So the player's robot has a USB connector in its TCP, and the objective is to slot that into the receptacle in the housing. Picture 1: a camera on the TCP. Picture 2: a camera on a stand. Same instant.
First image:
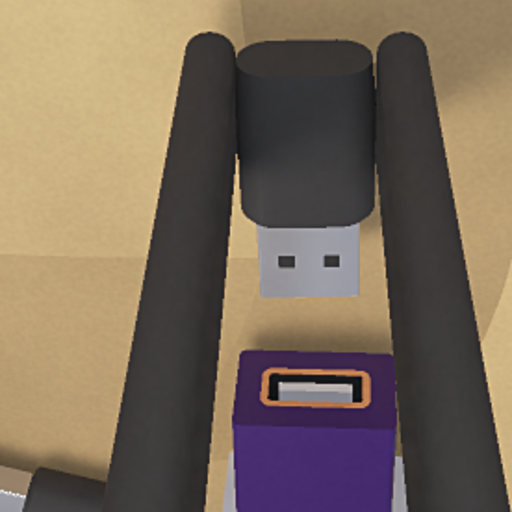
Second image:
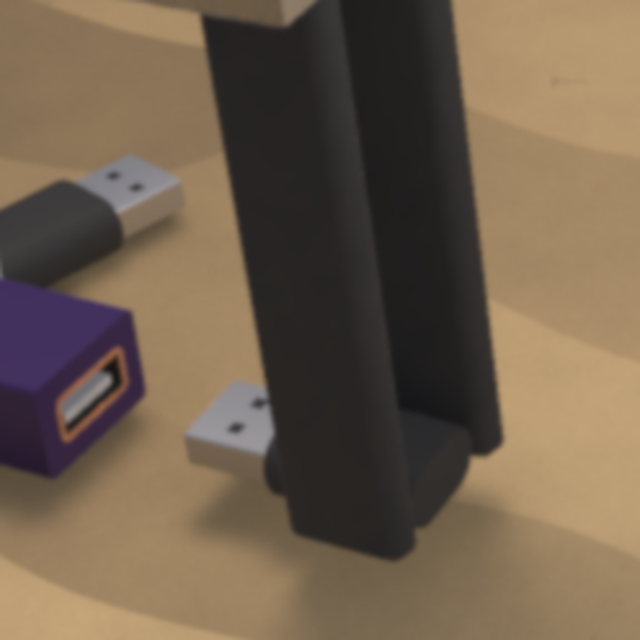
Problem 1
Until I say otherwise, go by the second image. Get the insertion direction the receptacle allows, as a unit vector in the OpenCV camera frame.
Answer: [-0.87, -0.22, 0.44]
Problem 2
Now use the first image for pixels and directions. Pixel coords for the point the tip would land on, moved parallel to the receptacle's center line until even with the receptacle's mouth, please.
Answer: [309, 387]
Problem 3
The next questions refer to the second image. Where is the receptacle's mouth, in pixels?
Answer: [92, 394]
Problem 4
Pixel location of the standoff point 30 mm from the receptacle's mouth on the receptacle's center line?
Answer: [296, 447]
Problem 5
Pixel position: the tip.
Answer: [210, 421]
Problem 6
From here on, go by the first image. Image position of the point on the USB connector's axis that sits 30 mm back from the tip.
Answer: [304, 74]
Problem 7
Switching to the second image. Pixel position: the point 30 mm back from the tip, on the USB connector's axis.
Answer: [426, 473]
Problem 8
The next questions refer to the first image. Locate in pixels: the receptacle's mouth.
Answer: [315, 388]
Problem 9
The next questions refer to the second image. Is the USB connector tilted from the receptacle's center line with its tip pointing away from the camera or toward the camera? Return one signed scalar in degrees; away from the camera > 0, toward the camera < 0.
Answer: -1
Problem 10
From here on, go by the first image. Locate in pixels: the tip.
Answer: [310, 286]
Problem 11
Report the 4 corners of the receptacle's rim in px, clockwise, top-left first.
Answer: [269, 373], [362, 375], [363, 403], [267, 400]
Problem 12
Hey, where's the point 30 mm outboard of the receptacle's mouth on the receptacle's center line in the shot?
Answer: [316, 201]
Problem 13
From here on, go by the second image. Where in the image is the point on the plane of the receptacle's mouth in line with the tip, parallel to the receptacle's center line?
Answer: [95, 391]
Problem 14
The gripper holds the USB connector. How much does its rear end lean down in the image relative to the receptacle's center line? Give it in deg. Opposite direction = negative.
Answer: -1
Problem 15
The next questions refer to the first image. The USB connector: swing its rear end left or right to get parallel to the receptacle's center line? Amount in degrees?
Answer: right, 1 deg
